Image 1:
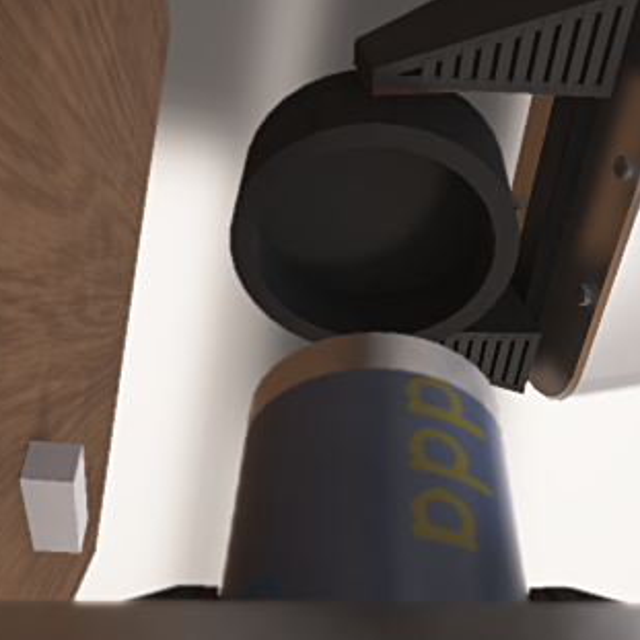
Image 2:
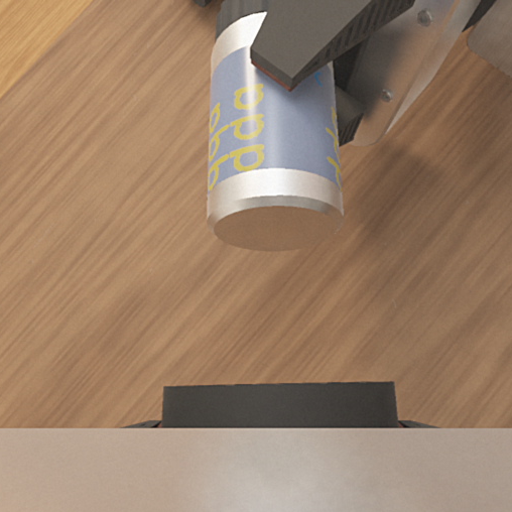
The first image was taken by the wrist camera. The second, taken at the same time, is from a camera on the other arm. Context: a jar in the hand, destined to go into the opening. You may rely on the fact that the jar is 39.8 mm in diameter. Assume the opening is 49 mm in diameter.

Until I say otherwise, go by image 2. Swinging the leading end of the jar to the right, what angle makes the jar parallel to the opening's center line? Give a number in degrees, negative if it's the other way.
0
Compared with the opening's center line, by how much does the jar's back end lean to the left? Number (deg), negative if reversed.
0
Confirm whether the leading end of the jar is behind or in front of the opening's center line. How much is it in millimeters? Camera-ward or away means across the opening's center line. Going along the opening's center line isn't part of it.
0.0 mm
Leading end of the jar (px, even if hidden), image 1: (374, 413)
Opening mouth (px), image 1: (374, 251)
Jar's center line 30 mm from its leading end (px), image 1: (374, 586)
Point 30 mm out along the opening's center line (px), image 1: (374, 356)
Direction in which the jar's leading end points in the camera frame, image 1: [-0.01, -0.63, 0.78]
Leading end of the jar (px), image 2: (275, 231)
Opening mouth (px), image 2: (278, 383)
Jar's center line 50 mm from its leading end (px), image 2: (272, 88)
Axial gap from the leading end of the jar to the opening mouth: 42.7 mm
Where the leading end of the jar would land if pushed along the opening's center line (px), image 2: (278, 383)
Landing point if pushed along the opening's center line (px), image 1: (374, 251)
